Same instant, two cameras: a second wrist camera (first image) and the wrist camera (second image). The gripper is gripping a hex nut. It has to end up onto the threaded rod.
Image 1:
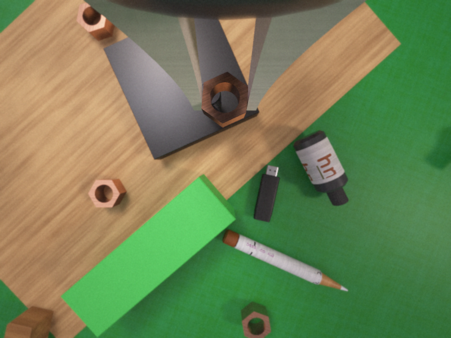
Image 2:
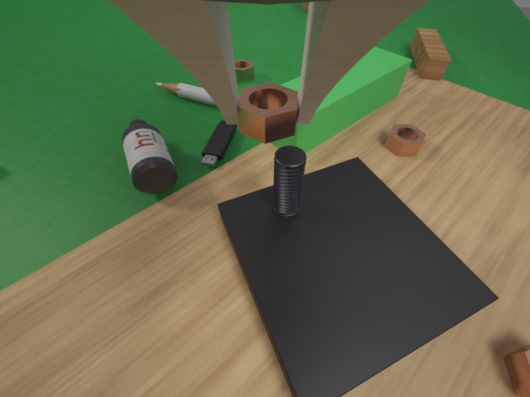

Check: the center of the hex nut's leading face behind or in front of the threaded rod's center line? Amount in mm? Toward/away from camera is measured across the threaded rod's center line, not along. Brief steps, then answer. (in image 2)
Image 2: lower end at (268,124), threaded rod at (290,155)
Image 1: lower end at (224,104), threaded rod at (209,93)
Let g be the gap along the axis, d the offset away from image 2's camera, and s the offset to the right in image 2
s ≈ -8.4 mm
In image 2 it looks 10.1 mm out along the axis: 0.75 g + 0.65 d + 0.04 s = 10.1
In image 1 it looks -6.5 mm out along the axis: 0.34 g - 0.91 d + 0.26 s = -6.5
Solving: g = 7.4 mm, d = 7.5 mm
So: 7.5 mm behind
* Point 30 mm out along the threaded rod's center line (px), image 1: (202,64)
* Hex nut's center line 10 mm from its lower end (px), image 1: (224,97)
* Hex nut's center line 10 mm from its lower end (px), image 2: (268,99)
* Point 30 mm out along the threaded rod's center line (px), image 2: (297,70)
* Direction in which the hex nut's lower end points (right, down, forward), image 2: [0.00, 0.63, 0.77]
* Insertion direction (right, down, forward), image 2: [0.00, 0.63, 0.77]
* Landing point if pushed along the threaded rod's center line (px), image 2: (268,141)
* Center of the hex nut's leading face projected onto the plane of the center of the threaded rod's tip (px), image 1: (224,108)
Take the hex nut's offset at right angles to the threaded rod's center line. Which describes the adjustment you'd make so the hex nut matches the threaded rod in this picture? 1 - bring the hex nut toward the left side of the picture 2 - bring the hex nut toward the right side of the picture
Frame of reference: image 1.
1
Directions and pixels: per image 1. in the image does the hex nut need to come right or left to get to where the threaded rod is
left
